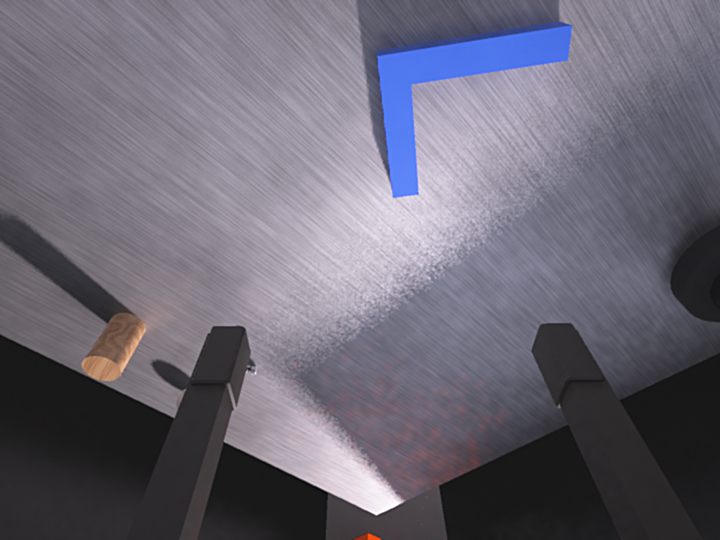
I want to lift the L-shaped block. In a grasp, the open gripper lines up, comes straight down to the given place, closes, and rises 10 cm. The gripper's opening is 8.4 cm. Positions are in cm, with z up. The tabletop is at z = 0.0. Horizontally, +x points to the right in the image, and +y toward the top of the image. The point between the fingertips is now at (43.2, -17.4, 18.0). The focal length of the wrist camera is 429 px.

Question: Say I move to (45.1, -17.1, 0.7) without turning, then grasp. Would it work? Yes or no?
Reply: Yes
